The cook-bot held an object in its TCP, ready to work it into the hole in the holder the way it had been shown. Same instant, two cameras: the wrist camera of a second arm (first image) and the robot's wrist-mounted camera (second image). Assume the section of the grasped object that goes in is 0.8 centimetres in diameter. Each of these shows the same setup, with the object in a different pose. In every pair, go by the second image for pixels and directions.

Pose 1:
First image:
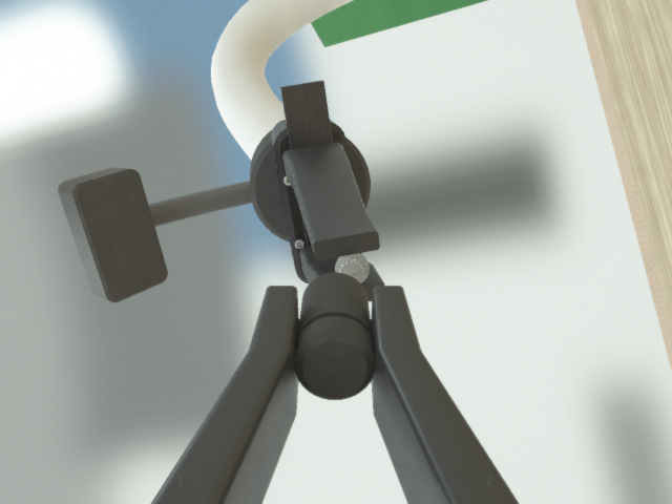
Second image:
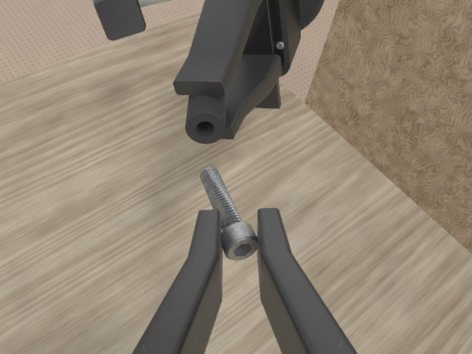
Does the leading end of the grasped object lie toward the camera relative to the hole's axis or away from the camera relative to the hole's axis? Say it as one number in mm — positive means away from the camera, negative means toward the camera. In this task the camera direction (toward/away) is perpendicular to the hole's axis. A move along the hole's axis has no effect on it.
+4.6

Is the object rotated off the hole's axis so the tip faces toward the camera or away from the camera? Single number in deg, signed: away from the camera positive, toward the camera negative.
+3
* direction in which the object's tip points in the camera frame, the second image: [-0.33, -0.64, 0.69]

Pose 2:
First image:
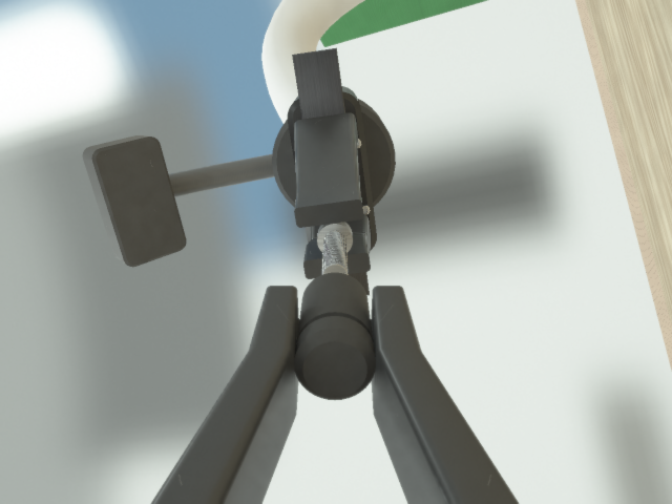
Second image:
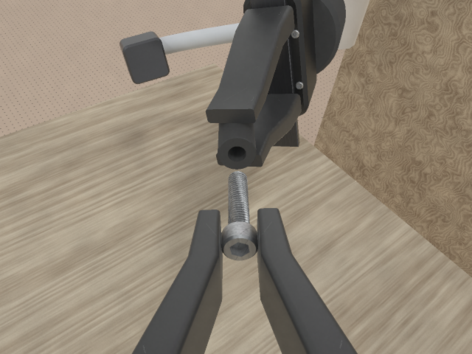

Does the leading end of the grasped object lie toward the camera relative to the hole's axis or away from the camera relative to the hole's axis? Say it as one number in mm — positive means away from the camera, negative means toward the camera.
0.0

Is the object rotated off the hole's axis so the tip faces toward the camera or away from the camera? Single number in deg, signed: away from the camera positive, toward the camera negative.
0
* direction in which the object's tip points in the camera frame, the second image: [-0.01, -0.59, 0.81]

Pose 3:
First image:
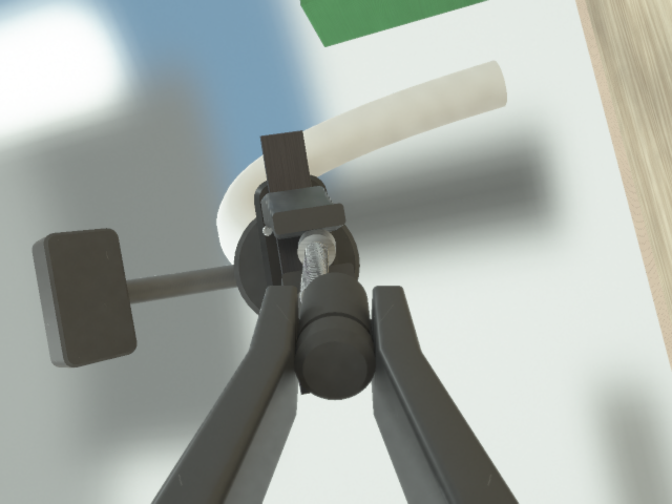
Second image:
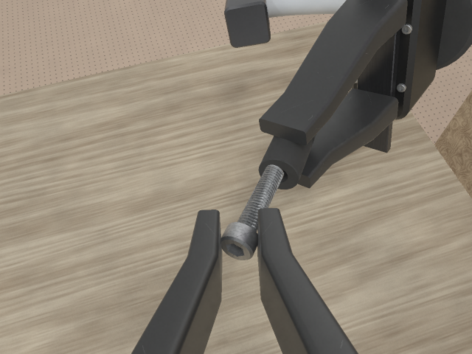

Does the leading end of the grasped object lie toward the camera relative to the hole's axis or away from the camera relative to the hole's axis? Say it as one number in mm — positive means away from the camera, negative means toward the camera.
-5.4

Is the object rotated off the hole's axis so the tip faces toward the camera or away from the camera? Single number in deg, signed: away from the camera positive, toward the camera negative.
-1
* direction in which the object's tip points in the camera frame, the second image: [0.39, -0.66, 0.64]

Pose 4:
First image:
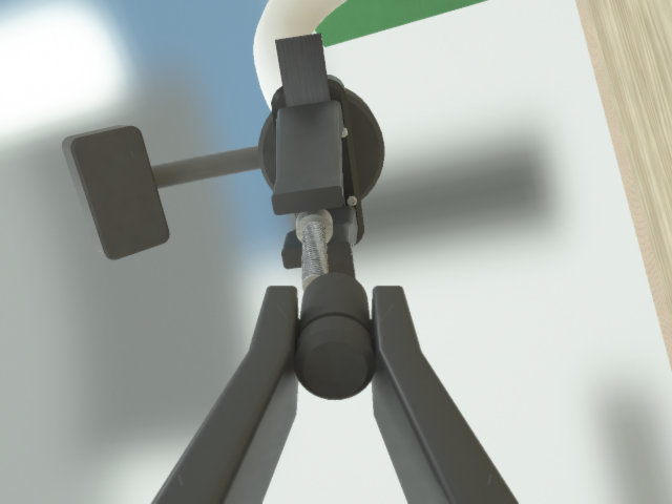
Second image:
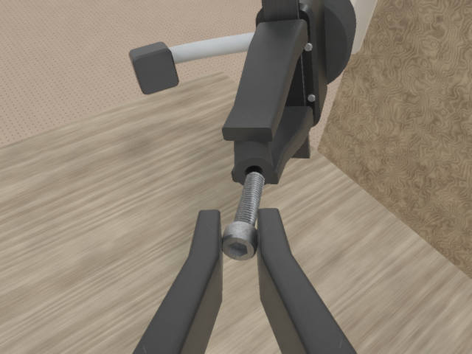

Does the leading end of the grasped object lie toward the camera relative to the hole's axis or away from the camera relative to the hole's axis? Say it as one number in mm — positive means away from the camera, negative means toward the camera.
-5.7

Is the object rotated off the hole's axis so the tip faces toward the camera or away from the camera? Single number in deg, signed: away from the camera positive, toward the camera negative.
+1
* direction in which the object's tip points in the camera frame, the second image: [0.18, -0.57, 0.80]

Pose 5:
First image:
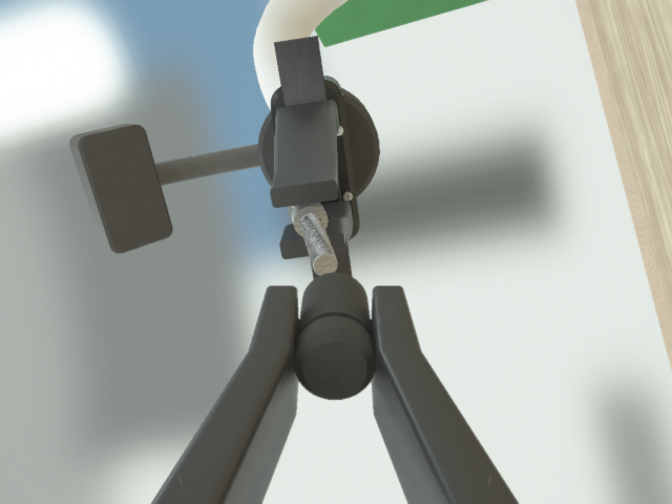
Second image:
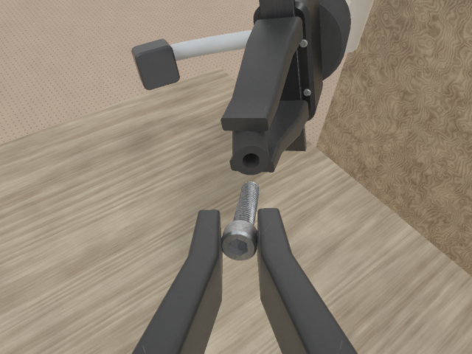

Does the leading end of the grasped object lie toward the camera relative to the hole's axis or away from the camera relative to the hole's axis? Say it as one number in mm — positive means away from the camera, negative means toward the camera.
-2.8

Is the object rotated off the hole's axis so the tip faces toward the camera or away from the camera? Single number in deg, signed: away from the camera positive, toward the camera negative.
+9
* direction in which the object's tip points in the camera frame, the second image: [0.14, -0.45, 0.88]
